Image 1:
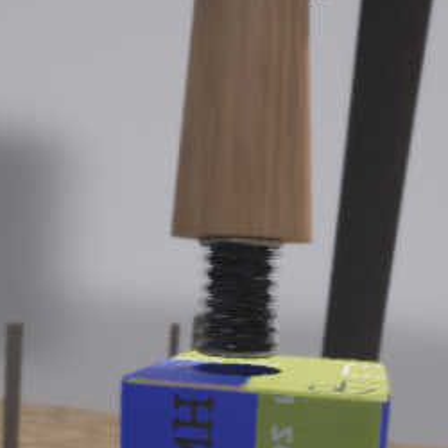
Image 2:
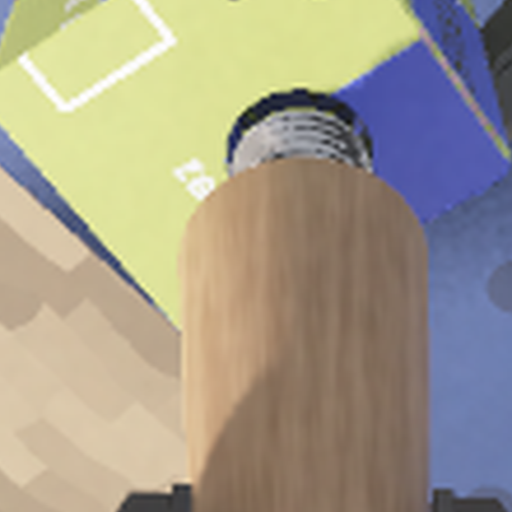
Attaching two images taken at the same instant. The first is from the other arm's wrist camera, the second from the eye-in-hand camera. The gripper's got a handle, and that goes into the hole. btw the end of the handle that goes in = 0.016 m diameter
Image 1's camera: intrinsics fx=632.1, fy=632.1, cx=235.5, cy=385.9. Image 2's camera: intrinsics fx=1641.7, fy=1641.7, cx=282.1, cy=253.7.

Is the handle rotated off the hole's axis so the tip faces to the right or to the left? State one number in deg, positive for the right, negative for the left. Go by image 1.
0
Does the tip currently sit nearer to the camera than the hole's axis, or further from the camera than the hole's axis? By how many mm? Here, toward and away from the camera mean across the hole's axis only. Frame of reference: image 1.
0.0 mm
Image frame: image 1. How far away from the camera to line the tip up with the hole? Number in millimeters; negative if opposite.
0.0
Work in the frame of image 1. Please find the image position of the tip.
(236, 353)
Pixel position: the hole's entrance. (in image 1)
(237, 369)
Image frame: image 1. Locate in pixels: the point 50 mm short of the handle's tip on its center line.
(249, 60)
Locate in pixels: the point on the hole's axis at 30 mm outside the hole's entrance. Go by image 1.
(244, 200)
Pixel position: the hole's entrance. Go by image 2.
(299, 156)
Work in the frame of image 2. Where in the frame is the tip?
(300, 169)
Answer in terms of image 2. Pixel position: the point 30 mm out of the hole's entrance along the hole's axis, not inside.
(301, 303)
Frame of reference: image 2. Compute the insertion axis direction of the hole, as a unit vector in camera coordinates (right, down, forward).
[0.00, -0.53, 0.85]
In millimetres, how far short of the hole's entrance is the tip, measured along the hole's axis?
2.8 mm
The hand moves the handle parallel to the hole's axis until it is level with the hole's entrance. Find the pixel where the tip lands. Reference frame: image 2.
(300, 157)
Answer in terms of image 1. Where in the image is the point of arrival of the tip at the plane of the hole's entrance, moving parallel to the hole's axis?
(235, 369)
